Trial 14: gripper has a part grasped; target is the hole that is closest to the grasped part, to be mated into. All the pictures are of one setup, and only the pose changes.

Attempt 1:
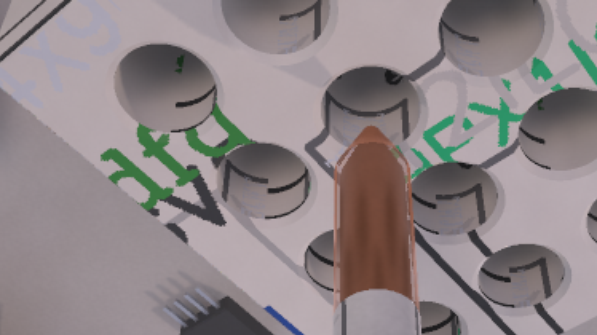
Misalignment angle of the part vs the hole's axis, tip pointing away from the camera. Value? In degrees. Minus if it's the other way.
0
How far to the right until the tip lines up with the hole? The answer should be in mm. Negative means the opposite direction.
0.0
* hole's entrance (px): (370, 114)
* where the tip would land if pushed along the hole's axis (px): (370, 114)

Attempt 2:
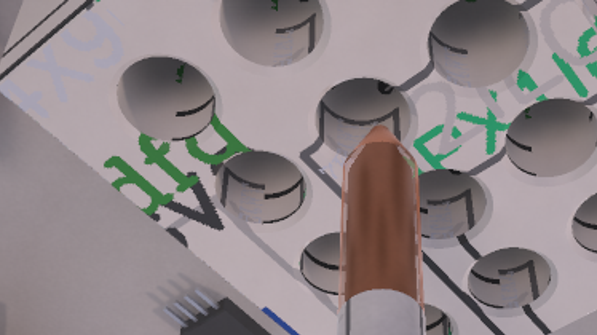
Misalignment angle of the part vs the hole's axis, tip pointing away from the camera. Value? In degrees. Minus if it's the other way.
0
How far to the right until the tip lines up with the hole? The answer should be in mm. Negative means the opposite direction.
-2.0
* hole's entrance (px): (363, 124)
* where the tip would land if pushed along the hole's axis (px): (378, 96)

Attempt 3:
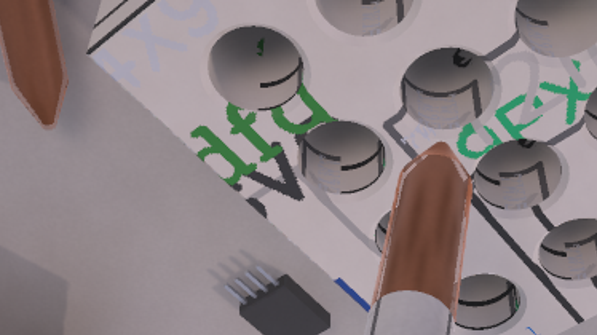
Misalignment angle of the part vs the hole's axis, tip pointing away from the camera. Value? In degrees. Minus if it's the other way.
4
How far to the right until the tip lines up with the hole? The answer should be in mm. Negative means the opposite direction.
1.4
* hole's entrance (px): (447, 93)
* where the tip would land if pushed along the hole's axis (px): (435, 87)

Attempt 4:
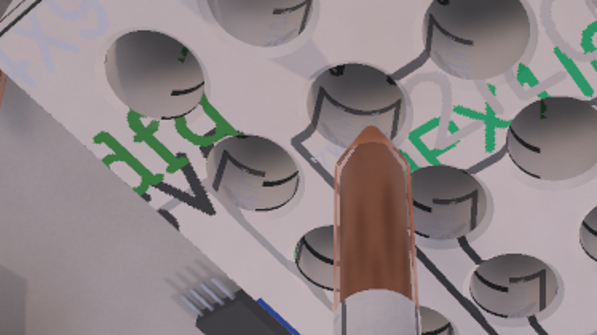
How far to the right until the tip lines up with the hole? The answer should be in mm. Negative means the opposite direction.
-2.2
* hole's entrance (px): (355, 112)
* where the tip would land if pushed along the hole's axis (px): (374, 117)

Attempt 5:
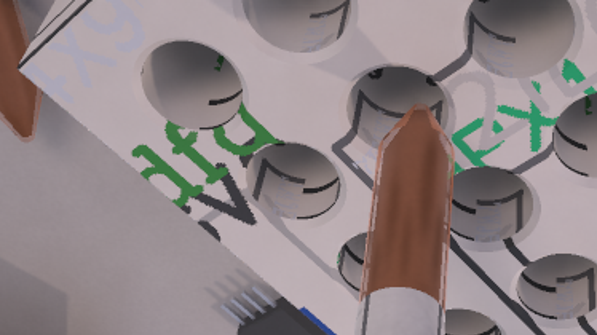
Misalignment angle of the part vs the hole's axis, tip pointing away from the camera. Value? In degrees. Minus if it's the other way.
-5
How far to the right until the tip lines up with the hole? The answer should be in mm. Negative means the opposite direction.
-2.5
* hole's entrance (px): (396, 116)
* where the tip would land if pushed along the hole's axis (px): (420, 106)

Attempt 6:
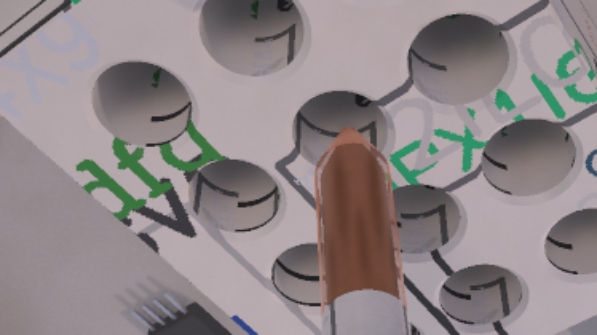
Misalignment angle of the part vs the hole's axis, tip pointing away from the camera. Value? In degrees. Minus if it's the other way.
0
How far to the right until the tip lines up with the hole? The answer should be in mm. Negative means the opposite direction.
-1.0
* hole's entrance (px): (340, 137)
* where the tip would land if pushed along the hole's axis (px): (348, 105)

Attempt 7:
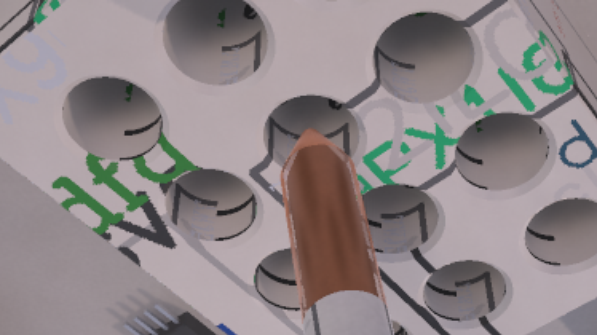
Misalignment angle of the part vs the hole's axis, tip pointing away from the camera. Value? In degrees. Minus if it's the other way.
0
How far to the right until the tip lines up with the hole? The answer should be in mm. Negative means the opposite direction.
0.1
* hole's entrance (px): (311, 141)
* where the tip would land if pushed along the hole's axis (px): (310, 106)

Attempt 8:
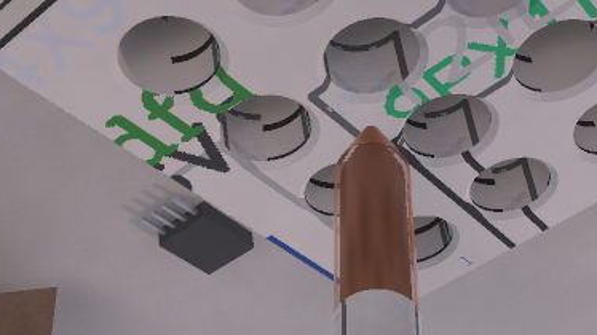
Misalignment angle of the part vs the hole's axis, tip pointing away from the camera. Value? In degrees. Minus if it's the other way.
13
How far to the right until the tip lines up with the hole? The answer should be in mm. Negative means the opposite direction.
1.9
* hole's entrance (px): (372, 62)
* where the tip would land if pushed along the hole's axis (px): (357, 68)
